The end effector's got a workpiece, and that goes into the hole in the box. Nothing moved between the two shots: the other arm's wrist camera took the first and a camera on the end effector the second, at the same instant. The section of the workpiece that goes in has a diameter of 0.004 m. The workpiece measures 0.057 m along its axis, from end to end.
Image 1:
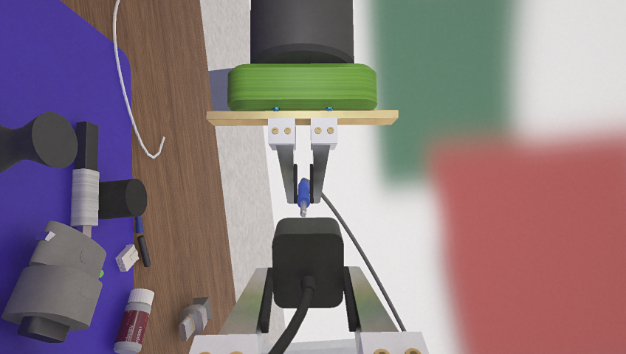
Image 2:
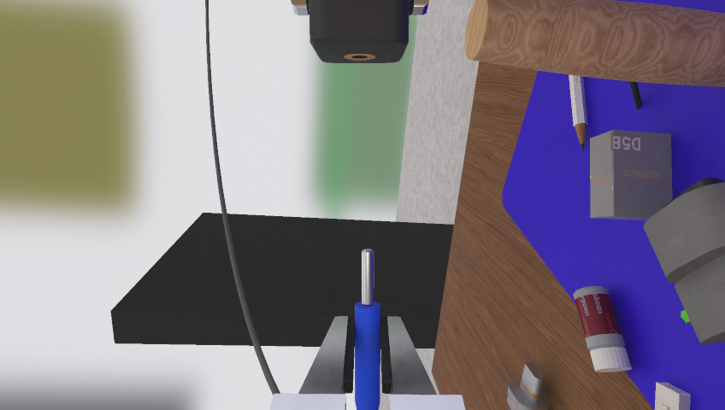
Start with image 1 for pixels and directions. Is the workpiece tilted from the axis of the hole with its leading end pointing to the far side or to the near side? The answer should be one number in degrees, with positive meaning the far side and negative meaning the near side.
6
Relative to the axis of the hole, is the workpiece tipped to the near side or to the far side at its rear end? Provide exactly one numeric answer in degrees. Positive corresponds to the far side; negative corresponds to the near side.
-6
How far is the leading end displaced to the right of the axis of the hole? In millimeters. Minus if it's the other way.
-3
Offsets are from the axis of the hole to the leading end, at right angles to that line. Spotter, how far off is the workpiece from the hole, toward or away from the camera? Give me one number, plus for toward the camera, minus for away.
+1 mm
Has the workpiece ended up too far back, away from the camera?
No
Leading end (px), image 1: (303, 214)
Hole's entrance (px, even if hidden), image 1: (308, 260)
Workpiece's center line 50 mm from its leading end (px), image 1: (303, 186)
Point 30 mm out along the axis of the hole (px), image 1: (308, 234)
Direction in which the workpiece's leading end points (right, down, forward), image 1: [0.02, 0.31, -0.95]
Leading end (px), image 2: (367, 249)
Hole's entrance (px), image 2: (359, 57)
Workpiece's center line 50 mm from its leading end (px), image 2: (367, 400)
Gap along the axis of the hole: 60 mm
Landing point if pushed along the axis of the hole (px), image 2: (368, 56)
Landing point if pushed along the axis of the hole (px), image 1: (302, 258)
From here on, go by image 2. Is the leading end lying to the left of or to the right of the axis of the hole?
Right
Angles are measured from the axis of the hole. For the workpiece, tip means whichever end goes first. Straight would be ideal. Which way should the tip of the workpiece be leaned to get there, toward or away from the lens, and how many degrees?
Toward the lens, 6°
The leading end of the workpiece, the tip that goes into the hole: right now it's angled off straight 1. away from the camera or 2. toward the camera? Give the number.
1
